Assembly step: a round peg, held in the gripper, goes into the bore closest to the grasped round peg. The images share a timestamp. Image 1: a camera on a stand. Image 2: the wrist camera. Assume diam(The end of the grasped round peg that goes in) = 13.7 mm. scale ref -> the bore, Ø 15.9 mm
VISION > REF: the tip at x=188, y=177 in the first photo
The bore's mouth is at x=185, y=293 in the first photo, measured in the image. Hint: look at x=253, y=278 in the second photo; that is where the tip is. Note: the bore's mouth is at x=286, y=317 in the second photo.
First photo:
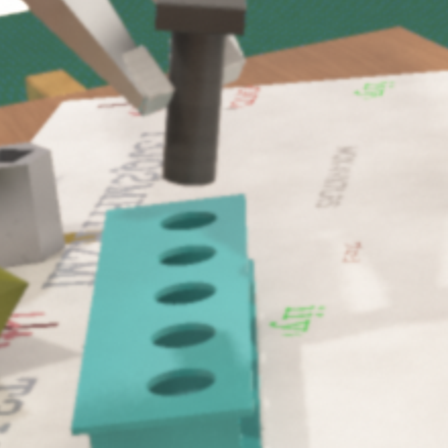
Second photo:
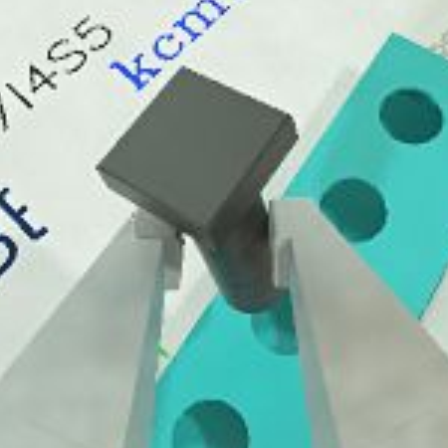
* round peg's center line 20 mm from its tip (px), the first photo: x=194, y=100
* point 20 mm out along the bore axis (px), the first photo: x=174, y=217
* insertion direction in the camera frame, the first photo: [0.13, 0.97, 0.22]
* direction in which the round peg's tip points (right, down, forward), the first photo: [-0.06, 0.96, 0.26]
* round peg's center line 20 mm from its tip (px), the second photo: x=231, y=228
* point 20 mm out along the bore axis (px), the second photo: x=284, y=291
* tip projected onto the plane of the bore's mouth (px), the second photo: x=261, y=317
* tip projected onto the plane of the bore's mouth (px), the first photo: x=203, y=286

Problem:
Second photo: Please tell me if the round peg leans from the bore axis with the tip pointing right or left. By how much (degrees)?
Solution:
8 degrees right

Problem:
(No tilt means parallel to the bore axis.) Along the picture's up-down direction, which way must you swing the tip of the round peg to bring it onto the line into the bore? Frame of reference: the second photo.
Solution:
Upward

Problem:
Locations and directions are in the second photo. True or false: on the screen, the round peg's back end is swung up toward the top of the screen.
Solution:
True

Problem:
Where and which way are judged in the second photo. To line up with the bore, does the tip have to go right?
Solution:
yes
